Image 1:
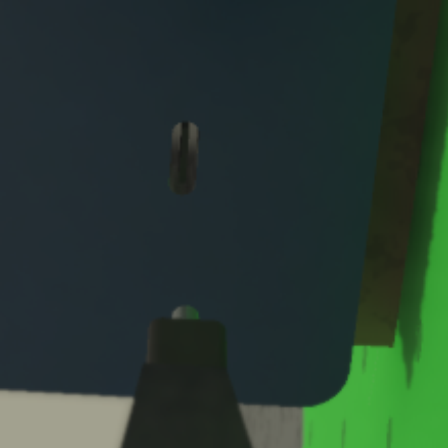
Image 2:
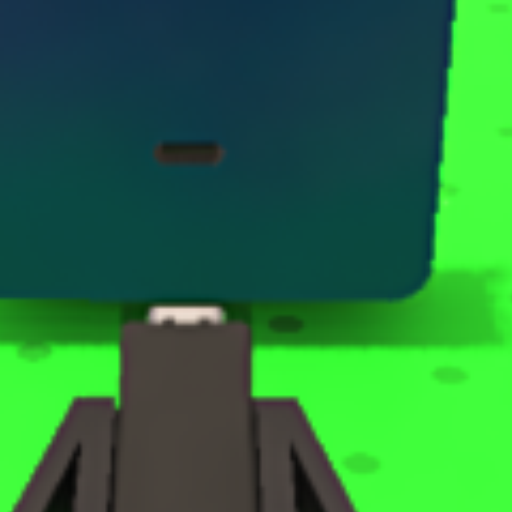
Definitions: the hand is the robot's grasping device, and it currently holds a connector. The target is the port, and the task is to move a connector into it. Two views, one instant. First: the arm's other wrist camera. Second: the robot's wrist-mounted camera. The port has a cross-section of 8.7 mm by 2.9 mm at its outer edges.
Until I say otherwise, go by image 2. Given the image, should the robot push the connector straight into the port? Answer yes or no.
Yes. It's lined up and straight, so slide it straight in.
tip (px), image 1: (183, 343)
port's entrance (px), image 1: (184, 158)
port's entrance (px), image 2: (188, 153)
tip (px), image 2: (186, 315)
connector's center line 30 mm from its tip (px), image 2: (185, 472)
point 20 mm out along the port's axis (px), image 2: (187, 227)
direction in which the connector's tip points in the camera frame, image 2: [0.03, -0.56, 0.83]
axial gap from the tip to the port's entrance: 40.6 mm
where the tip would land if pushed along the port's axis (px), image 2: (188, 153)
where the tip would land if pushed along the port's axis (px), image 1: (184, 158)
